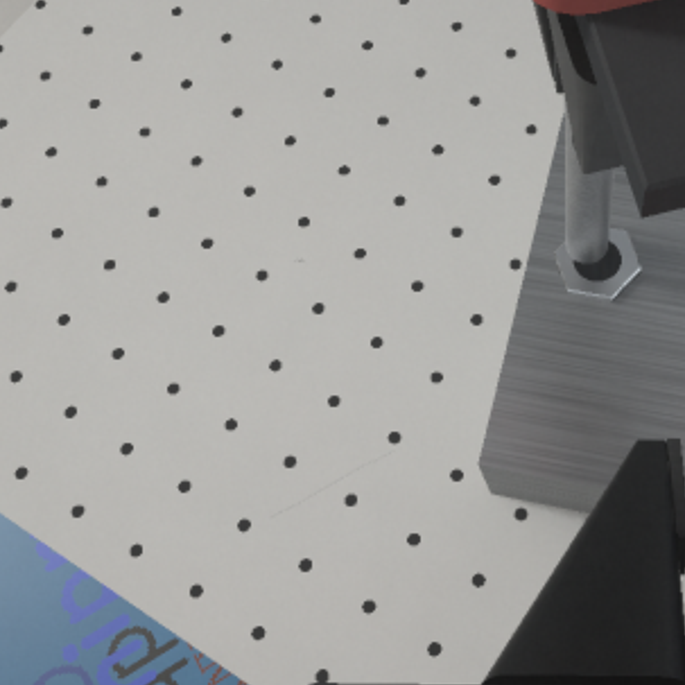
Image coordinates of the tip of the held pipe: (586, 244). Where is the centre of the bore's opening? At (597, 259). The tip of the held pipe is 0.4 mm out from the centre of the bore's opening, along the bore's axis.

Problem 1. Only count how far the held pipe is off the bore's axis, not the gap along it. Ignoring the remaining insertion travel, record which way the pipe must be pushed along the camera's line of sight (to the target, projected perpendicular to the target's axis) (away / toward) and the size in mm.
Toward, 3.9 mm

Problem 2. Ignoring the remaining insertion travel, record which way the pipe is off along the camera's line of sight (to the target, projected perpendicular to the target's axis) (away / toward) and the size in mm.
Away, 3.9 mm

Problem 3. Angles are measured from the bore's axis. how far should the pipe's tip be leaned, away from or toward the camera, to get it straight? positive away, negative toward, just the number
-2.1°

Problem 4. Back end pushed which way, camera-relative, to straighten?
Away from the camera.

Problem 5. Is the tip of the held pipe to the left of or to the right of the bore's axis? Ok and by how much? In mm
2.5 mm left

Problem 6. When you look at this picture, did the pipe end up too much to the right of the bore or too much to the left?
left

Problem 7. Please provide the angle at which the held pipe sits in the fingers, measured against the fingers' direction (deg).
2.3

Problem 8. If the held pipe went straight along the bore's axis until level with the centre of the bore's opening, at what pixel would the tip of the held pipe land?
(586, 245)
